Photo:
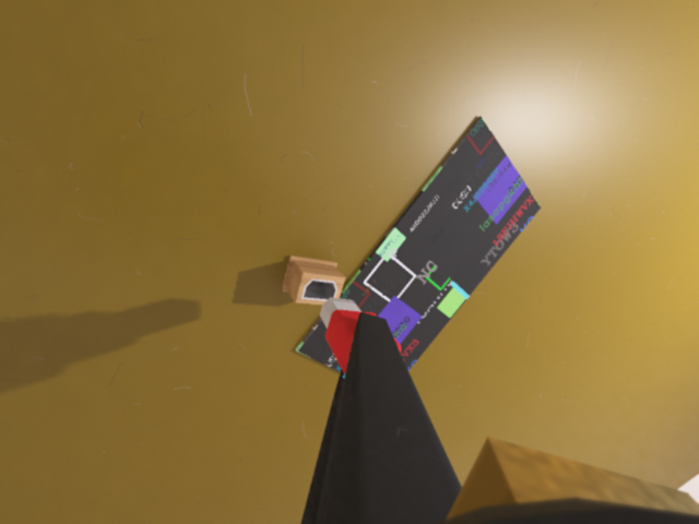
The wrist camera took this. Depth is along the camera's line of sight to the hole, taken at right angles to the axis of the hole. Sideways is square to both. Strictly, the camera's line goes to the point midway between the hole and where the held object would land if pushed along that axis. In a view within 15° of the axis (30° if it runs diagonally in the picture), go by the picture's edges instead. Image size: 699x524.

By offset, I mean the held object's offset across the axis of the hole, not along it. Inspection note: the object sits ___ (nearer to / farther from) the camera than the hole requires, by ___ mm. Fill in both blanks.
Nearer to, 1.4 mm

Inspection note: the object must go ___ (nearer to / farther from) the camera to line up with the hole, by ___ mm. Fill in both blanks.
Farther from, 1.4 mm

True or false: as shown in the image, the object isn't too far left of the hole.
True

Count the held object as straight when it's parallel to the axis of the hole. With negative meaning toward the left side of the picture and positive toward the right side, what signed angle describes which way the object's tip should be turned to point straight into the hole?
-3.1°

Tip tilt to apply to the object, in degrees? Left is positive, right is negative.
+3.1°

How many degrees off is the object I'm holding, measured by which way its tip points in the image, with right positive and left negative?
3.1°
